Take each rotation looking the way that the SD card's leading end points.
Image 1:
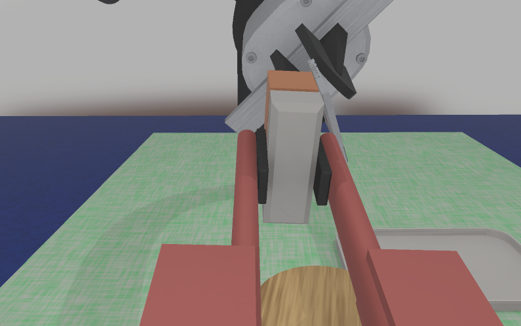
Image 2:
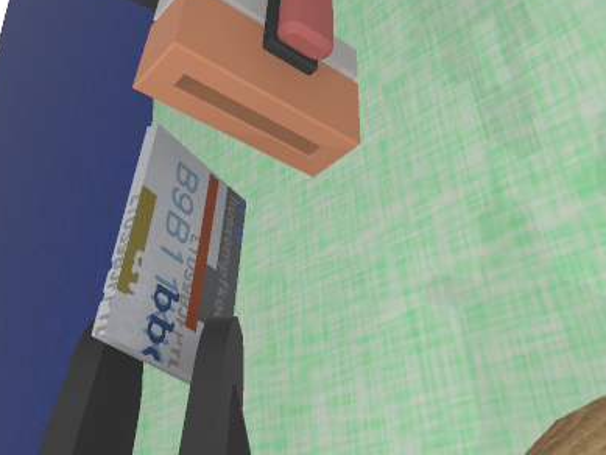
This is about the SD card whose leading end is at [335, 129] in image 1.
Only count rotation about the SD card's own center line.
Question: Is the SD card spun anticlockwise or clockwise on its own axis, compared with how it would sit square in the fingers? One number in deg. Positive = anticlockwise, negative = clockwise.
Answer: +28
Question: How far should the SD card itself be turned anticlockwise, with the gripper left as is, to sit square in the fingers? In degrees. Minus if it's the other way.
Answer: -28
